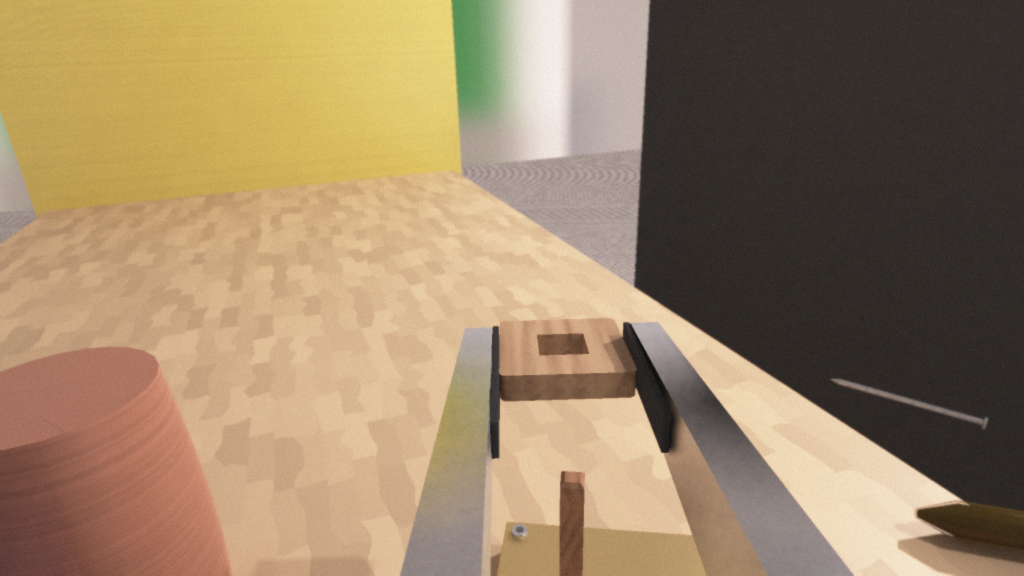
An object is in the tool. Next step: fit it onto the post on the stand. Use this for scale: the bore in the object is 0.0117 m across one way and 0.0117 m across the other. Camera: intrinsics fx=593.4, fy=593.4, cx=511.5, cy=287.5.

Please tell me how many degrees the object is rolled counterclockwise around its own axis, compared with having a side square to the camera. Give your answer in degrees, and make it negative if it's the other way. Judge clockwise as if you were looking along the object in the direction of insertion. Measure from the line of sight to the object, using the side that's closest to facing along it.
5.5
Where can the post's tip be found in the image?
[572, 476]
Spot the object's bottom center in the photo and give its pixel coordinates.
[562, 368]
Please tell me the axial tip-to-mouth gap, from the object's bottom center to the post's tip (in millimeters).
33.3 mm
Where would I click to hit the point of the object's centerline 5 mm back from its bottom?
[562, 350]
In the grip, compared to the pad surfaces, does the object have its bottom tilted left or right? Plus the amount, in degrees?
Left, 0.2 deg
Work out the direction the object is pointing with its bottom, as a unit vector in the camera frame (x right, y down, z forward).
[0.03, 0.94, 0.34]
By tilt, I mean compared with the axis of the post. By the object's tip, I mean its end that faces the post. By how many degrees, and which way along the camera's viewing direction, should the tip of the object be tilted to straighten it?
2.5° away from the camera
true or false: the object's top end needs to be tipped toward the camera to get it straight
true
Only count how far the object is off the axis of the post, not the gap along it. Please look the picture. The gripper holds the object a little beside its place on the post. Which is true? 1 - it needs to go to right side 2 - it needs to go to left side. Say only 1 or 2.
1
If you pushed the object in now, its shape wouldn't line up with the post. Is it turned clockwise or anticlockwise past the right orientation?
It's turned anticlockwise past it.
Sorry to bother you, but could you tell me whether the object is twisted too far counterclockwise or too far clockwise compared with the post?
Counterclockwise
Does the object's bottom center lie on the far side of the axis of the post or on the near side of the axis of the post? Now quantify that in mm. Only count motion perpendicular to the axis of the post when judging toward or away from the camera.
Near side, 0.3 mm
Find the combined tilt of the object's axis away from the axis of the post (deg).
2.5 deg
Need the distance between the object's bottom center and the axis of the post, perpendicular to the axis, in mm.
3.0 mm
